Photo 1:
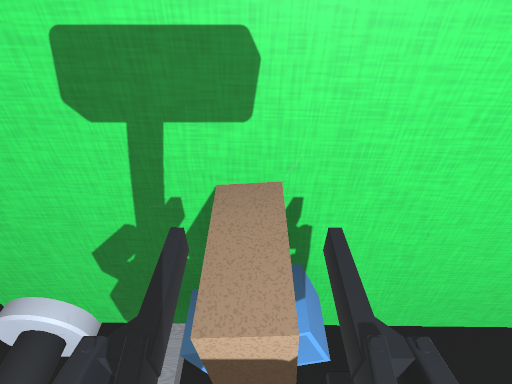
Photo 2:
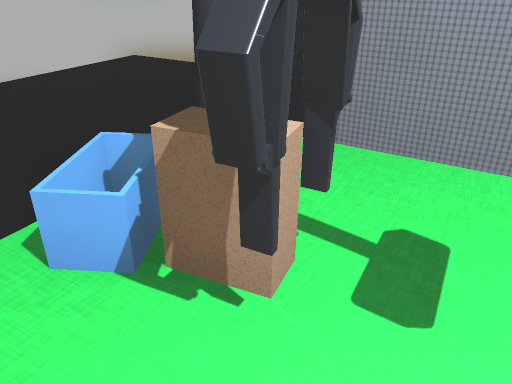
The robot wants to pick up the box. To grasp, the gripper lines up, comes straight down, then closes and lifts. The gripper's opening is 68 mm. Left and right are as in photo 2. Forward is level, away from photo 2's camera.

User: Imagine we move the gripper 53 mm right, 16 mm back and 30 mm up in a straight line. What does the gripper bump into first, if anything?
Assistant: Nothing
